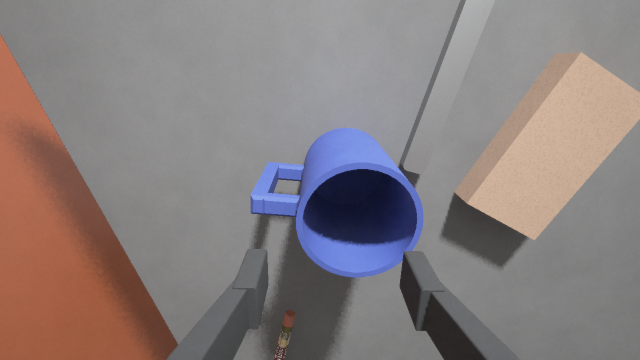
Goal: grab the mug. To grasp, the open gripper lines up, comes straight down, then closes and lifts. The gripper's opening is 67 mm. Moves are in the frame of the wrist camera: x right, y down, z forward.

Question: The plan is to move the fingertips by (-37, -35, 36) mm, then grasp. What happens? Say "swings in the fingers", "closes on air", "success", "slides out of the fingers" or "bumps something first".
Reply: success

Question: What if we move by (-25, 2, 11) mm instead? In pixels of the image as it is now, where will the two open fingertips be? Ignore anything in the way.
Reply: (225, 265) and (350, 266)

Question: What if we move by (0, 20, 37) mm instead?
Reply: (277, 284) and (386, 285)

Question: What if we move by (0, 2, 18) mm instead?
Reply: (273, 262) and (393, 264)

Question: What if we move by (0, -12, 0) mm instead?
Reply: (268, 244) and (401, 246)

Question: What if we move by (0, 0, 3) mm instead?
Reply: (269, 265) and (399, 267)

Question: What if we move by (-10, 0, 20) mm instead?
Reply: (255, 258) and (373, 259)

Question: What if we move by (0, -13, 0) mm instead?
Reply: (268, 241) and (401, 243)

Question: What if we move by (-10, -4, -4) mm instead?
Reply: (246, 261) and (382, 263)
